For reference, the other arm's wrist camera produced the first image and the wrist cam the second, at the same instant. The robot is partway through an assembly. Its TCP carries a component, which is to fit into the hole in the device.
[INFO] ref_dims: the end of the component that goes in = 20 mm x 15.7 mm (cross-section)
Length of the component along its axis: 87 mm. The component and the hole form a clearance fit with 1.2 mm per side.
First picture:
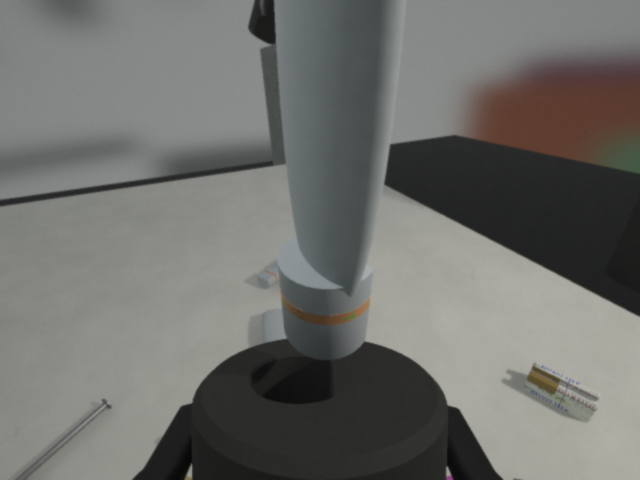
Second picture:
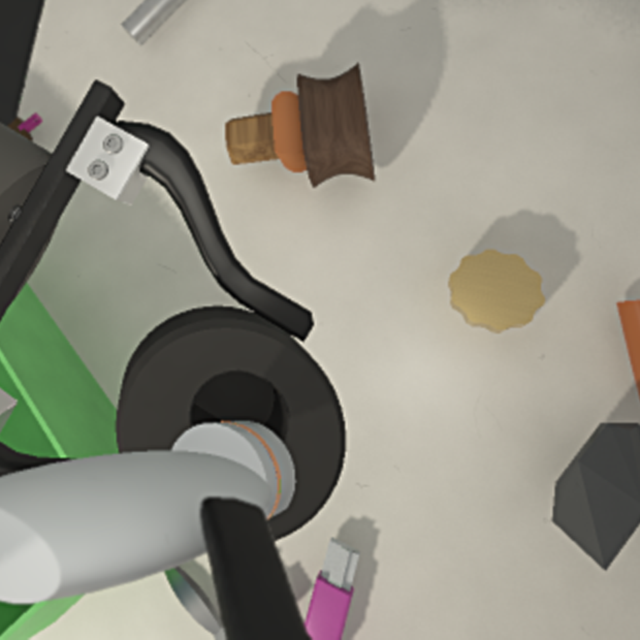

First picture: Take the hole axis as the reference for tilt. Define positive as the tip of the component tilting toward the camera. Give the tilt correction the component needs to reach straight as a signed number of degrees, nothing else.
31

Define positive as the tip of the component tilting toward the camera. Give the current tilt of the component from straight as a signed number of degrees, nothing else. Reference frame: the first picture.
-31

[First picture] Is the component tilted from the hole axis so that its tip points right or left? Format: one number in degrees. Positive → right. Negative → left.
1

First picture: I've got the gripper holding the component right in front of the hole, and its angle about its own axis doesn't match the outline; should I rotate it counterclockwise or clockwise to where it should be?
Rotate it 27° clockwise.

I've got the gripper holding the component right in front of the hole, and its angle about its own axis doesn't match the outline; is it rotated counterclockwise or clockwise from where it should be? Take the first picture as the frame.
It's rotated 27° counterclockwise from where it should be.

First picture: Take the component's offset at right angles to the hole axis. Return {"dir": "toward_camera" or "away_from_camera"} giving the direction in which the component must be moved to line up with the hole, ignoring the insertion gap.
{"dir": "toward_camera"}
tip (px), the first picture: (326, 325)
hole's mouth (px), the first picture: (300, 374)
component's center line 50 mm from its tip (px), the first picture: (328, 98)
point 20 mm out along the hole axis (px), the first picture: (301, 287)
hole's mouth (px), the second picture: (239, 420)
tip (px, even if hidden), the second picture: (249, 469)
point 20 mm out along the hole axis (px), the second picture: (252, 456)
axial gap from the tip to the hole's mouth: 10.0 mm
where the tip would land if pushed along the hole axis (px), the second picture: (242, 450)
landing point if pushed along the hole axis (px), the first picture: (325, 366)
